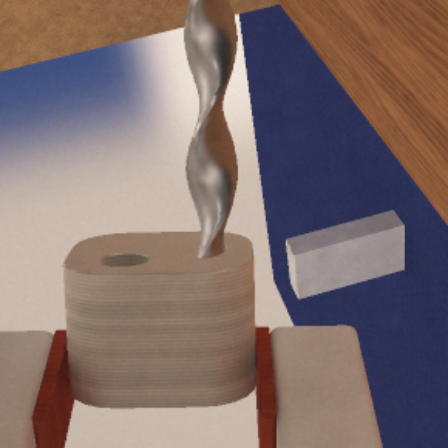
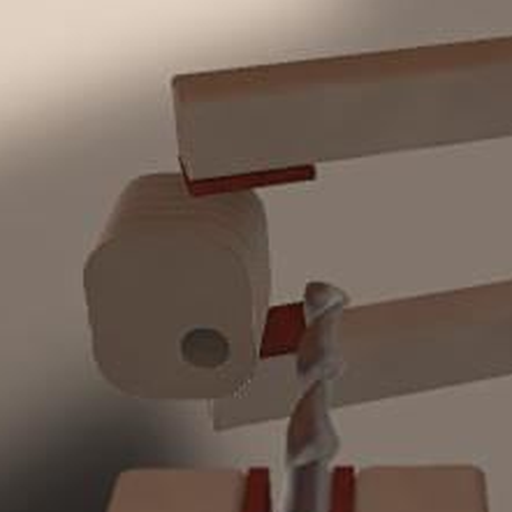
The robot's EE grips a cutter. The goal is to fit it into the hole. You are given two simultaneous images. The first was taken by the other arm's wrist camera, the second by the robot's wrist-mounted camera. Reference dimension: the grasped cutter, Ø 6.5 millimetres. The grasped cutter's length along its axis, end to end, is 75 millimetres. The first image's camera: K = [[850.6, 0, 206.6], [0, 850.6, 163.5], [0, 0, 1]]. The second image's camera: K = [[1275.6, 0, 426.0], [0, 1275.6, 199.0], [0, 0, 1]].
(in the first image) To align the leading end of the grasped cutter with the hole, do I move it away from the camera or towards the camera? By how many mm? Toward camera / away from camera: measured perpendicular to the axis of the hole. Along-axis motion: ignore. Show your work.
The first image: leading end at (212, 251), hole at (124, 259)
The second image: leading end at (327, 292), hole at (205, 349)
Let g be the gap along the axis, d the offset away from the first image's camera, and s the offset to the right in the first image
s ≈ 12.0 mm
In the first image it looks 0.4 mm out along the axis: 0.96 g + 0.27 d - 0.01 s = 0.4
In the second image it looks 14.2 mm across the axis (right is positive): -0.93 d - 0.38 s = 14.2
Solving: g = 6.2 mm, d = -20.2 mm
So: away, 20.2 mm

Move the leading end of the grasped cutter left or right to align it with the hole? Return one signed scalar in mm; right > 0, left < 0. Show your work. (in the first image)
Leading end at (212, 251), hole at (124, 259)
Gap along the axis ≈ 6.2 mm
Pushed straight in, it lands at (213, 298)
Its miss has a component of 87.2 px right
Scale that way ≈ 7.24 px/mm
Offset = 87.2 / 7.24 = 12.0 mm
So: -12.0

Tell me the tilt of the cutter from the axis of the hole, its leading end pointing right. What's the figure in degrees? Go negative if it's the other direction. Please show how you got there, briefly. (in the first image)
Leading end at (212, 251)
20 mm back along its center line: (211, 92)
If it were straight, that would be at (208, 92)
The difference has a component of 2.6 px right
At about 8.2 px/mm, that's 2.6 / 8.2 = 0.3 mm
Its back end leans asin(0.3 / 20) = 1° that way, so its leading end points left
So: -1
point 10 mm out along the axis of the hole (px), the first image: (121, 193)
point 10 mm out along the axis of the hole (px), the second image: (194, 389)
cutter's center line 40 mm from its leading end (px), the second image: (310, 475)
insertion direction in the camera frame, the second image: [0.00, -0.46, 0.89]
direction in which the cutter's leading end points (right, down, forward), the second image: [-0.02, -0.44, 0.90]
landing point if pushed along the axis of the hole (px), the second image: (330, 270)

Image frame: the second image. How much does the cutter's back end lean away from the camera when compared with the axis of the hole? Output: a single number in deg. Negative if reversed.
-1
